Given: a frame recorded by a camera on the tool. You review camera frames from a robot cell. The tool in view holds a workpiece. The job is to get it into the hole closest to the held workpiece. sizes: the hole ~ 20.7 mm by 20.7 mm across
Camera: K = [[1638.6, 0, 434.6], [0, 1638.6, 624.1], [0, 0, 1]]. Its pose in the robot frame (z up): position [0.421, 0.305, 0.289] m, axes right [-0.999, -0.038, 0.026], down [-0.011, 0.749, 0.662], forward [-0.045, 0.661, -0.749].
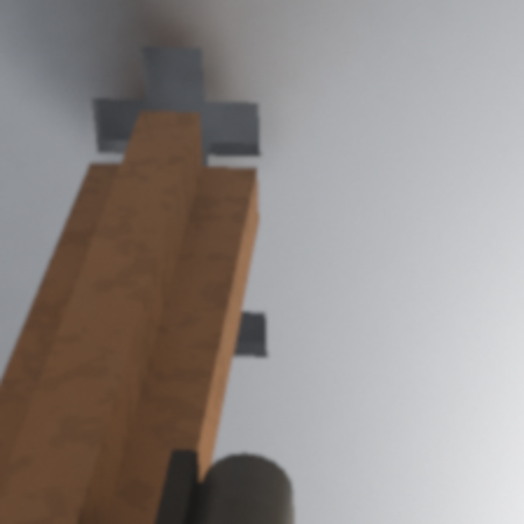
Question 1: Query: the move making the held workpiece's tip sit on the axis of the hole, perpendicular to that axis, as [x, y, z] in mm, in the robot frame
[0.3, -4.3, 0.0]
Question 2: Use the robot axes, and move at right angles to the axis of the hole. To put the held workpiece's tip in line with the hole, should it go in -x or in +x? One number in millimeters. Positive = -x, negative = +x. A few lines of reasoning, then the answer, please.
Move right ≈ -1.4 mm, along [-0.97, 0.25, 0.00]
Move away from the camera ≈ -4.1 mm, along [0.25, 0.97, 0.00]
x: -1.4 × -0.97 + -4.1 × 0.25 = 0.3 mm
So: -0.3
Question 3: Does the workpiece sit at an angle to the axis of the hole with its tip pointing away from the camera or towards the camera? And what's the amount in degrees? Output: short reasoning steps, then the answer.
Tip at [175, 192]
50 mm back along its center line: [113, 400]
If it were straight, that would be at [129, 422]
The difference has a component of 17.6 px towards the camera
At about 8.18 px/mm, that's 17.6 / 8.18 = 2.2 mm
Its tail end leans asin(2.2 / 50) = 3° that way, so its tip points away from the camera
So: 3° away
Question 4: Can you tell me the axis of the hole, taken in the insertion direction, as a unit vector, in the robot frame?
[0.00, 0.00, -1.00]
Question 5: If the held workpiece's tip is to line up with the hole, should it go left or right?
Left
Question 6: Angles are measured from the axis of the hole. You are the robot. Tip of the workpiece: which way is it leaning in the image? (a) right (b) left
a
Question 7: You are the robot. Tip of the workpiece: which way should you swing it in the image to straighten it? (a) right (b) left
b
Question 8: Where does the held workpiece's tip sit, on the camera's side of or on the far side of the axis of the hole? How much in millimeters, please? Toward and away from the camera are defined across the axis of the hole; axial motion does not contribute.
4.1 mm to the far side
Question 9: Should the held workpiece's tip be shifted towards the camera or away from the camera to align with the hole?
Towards
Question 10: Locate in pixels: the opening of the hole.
[177, 128]
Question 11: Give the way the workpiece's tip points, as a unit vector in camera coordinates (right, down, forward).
[0.00, -0.62, 0.78]
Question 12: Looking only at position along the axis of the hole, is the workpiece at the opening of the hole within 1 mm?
No
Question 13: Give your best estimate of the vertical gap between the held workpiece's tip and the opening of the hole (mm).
8.7
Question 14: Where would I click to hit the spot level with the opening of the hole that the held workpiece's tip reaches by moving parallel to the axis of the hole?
[182, 160]
